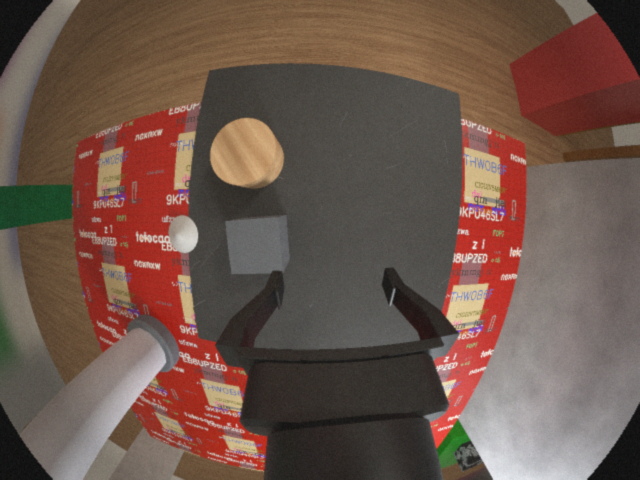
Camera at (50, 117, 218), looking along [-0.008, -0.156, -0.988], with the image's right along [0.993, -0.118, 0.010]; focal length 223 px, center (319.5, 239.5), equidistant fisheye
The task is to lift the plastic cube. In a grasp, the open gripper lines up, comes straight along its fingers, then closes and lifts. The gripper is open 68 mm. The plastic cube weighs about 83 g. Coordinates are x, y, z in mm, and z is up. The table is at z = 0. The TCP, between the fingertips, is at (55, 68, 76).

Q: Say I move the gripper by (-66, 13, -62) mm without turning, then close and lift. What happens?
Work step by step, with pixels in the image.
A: Open fingertips: (226, 252) and (293, 251)
Their height above the table: 14 mm
Way in: clear.
The fingers overlap it by 34 mm from their tips.
Width at the pads: 45 mm
Once gripped, the pads press on it head-on.
Weight: about 83 g
Center of mass: (260, 242)
The pads can hold that.
Answer: It's held firmly, and lifts cleanly.

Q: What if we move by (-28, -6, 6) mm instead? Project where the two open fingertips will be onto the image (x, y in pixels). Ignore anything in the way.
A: (244, 293) and (344, 292)

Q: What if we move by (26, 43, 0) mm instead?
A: (314, 210) and (414, 210)

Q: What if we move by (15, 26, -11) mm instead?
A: (300, 236) and (395, 235)

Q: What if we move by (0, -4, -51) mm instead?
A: (292, 265) and (367, 263)
